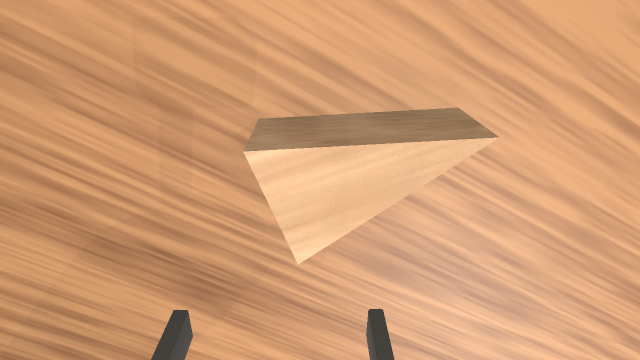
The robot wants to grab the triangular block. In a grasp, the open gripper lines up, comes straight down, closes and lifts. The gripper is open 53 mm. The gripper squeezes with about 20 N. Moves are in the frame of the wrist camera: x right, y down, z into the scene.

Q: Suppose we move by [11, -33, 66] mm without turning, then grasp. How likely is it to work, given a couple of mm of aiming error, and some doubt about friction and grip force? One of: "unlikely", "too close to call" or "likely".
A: too close to call
